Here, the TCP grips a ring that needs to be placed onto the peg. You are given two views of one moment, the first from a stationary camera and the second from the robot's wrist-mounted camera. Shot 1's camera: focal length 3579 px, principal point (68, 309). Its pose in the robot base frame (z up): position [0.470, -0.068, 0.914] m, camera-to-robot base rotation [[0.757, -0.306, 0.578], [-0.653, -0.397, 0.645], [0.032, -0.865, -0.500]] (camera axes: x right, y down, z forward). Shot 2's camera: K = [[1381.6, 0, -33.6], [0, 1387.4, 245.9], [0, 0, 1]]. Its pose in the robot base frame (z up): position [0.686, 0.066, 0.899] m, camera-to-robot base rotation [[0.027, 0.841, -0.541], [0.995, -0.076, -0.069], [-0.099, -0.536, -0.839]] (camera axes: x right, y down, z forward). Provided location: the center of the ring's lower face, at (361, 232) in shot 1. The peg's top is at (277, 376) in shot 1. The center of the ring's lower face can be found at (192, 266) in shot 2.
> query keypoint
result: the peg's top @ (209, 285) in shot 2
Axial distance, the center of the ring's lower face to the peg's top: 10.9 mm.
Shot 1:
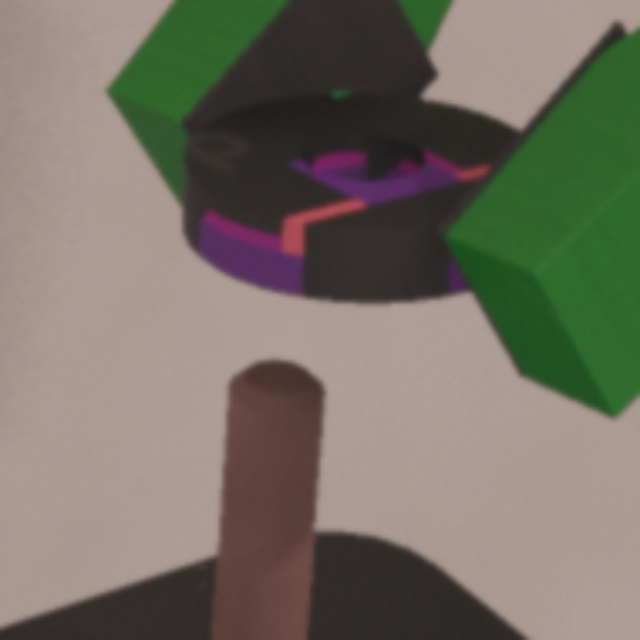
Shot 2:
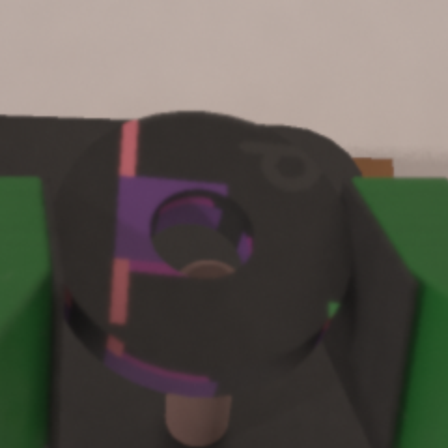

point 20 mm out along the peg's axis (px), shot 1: (296, 116)
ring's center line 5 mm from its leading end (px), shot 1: (363, 163)
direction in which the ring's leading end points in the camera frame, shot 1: [0.00, 0.91, 0.41]
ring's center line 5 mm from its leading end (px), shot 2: (200, 235)
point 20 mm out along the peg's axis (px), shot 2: (221, 156)
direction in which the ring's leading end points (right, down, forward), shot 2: [0.00, 0.51, 0.86]
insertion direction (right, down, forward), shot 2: [0.10, 0.54, 0.84]
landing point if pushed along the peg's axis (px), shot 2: (187, 329)
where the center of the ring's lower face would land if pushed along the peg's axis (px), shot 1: (349, 371)
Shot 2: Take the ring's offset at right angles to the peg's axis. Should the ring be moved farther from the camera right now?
Yes
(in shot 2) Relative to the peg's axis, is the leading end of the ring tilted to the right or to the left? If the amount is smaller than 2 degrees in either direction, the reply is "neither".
left
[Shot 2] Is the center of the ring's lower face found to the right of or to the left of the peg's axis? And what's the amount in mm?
left, 1.6 mm
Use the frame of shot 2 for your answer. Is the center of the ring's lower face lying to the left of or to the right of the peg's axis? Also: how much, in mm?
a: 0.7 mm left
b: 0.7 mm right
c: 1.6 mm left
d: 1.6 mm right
c
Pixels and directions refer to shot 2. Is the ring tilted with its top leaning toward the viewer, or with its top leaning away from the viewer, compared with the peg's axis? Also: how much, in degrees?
toward, 1.1 degrees
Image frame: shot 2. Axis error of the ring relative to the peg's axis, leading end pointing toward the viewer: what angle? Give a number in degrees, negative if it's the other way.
-1.1
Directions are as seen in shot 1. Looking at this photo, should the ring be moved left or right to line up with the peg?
It should be moved left.
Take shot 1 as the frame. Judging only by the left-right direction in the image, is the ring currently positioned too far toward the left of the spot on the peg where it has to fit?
No
